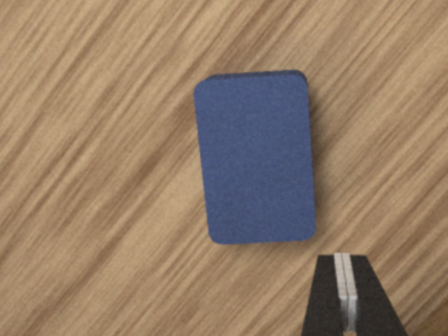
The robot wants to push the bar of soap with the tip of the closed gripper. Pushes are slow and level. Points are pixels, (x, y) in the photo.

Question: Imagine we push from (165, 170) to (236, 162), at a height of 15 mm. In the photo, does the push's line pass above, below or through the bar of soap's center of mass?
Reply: Through it

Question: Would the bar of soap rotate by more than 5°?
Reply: No.
